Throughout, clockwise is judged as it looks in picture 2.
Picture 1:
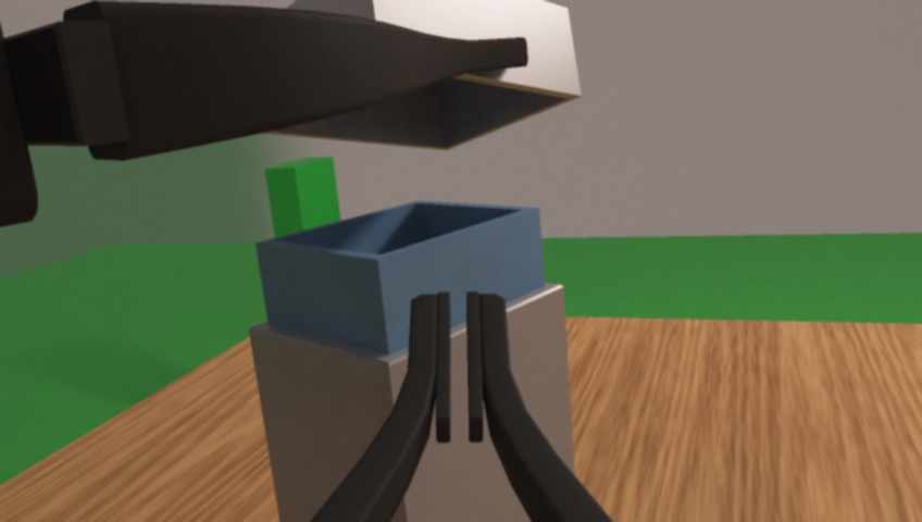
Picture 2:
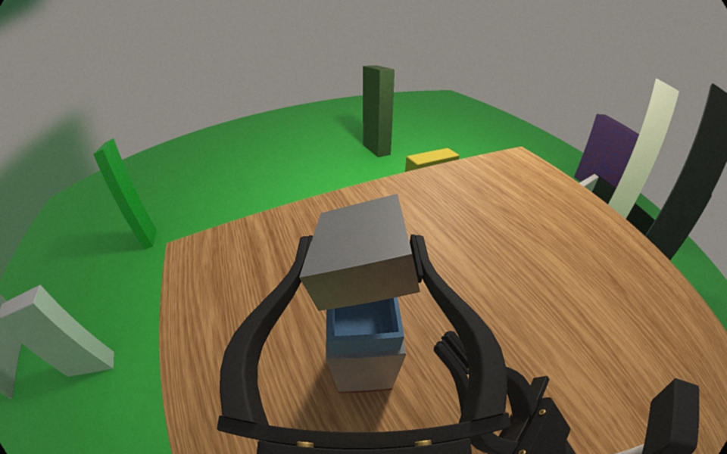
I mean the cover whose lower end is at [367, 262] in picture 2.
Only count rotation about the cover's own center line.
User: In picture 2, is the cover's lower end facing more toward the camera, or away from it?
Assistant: away

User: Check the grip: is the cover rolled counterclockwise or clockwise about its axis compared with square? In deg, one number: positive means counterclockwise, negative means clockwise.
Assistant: -2

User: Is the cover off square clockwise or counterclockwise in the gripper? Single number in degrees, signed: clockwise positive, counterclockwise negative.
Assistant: 2
